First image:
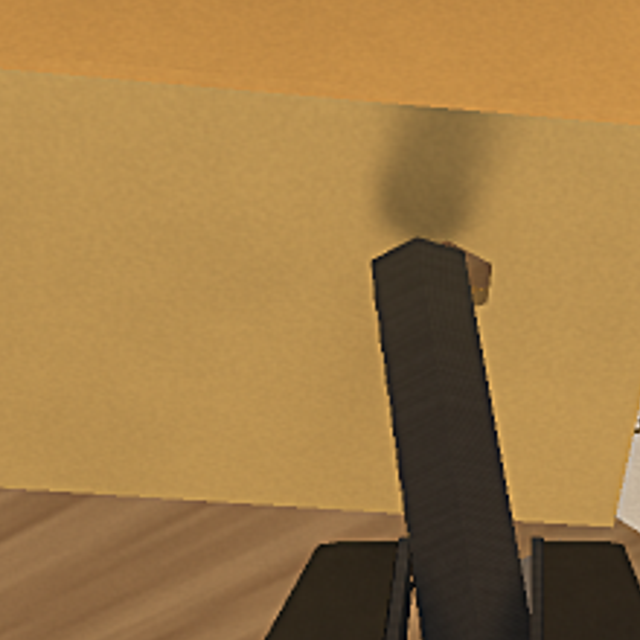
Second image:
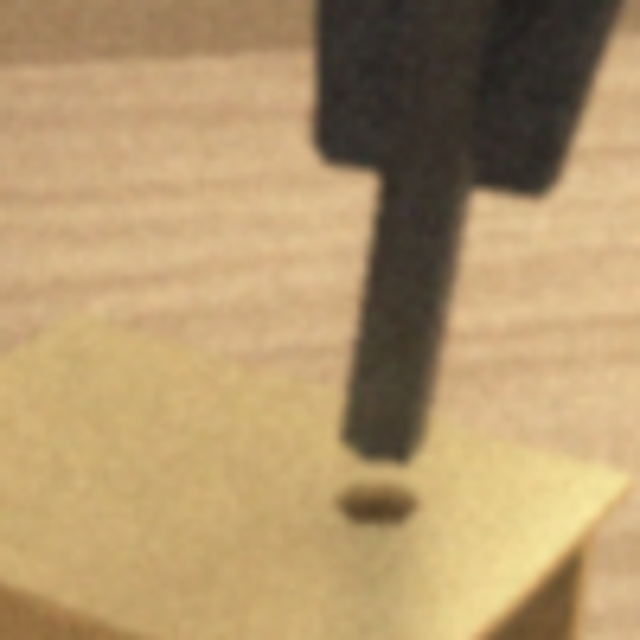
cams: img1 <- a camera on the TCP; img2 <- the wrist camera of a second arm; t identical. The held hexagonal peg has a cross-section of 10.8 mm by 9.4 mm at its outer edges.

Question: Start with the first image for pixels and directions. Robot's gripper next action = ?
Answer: Swing the held hexagonal peg's back end 8.8 deg left and 3.6 deg to the near side, pivoting on its tip. Twist it 6.5 deg clockwise, as seen from its back end. Move the held hexagonal peg 3 mm right and 6 mm to the far side. Then guide it straight in.
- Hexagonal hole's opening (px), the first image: (443,280)
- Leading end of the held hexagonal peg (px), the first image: (418,273)
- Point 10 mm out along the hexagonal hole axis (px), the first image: (440,347)
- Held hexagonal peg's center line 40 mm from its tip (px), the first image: (471,604)
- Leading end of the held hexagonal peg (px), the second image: (382,441)
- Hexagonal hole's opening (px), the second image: (377,503)
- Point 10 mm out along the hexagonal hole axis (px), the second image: (380,430)
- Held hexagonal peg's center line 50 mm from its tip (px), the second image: (448,52)
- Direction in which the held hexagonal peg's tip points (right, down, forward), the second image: [-0.08, 0.70, 0.71]
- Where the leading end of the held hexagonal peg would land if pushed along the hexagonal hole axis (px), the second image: (381,478)
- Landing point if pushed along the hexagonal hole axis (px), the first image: (420,239)
